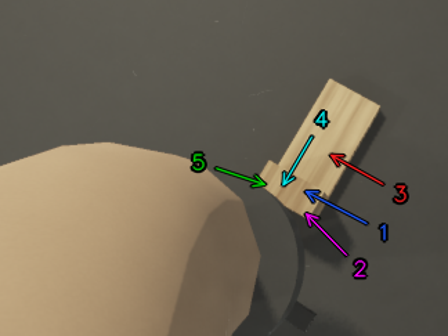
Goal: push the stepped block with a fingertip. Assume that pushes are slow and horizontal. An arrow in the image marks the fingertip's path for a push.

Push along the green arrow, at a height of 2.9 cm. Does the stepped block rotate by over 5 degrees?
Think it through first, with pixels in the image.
The push goes from (216, 168) to (264, 184).
In the image, it goes mostly right.
The center of mass is at (310, 166). Projected to the push's height, it's at (307, 162).
The push's line passes below the center of mass.
Pushing right, below the center of mass, turns it counterclockwise.
Answer: Yes
